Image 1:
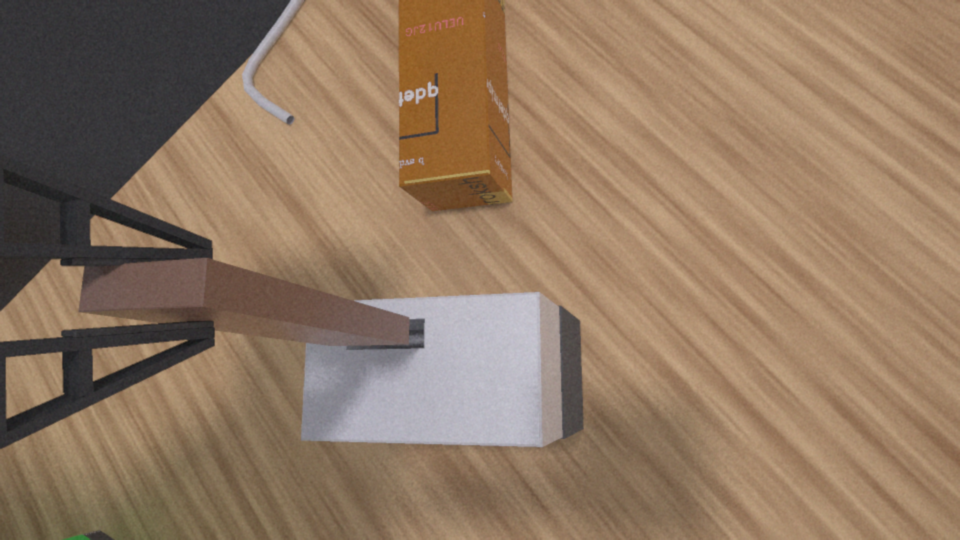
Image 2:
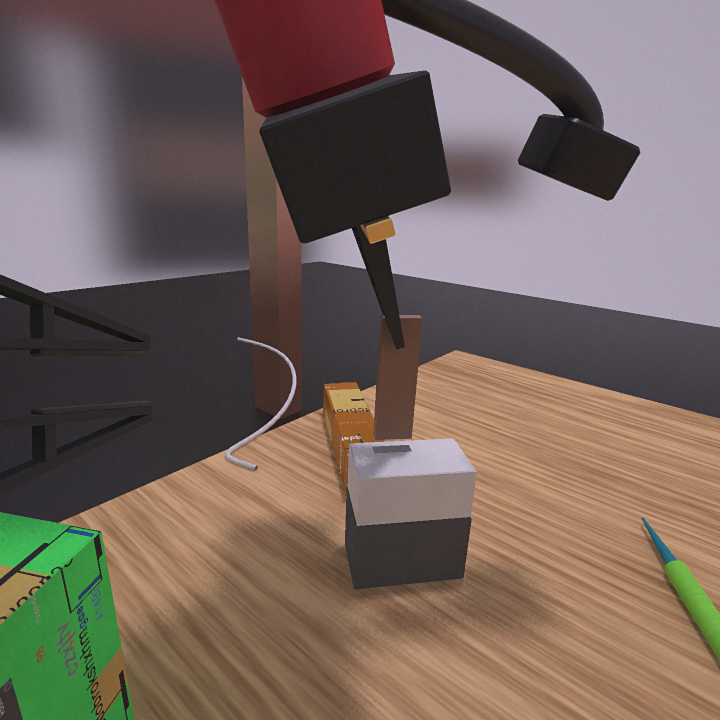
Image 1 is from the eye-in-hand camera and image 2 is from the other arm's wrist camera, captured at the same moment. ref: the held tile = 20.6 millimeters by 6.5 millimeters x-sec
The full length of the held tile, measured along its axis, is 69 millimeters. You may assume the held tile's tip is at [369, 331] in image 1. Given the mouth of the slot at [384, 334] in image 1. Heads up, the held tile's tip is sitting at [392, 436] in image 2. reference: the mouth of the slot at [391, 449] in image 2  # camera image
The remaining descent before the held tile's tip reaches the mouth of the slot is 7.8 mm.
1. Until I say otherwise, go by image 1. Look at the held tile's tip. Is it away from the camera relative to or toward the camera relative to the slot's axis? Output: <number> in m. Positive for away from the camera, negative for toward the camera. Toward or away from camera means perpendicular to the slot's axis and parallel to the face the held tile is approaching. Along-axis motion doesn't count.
0.000
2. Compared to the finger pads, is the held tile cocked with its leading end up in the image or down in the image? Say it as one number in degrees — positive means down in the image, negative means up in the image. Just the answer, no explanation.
+10.0
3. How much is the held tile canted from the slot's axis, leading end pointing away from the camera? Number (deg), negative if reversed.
+0.5
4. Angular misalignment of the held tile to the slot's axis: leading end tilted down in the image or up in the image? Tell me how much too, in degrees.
0.4° down
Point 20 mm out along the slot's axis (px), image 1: [346, 327]
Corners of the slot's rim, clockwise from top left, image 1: [347, 321], [424, 318], [424, 348], [346, 350]
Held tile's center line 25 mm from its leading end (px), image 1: [314, 320]
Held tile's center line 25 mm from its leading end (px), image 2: [395, 395]
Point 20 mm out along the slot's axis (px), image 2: [394, 417]
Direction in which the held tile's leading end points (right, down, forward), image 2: [-0.05, 0.94, 0.33]
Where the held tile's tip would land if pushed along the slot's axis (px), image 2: [391, 449]
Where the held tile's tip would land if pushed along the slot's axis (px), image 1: [383, 334]
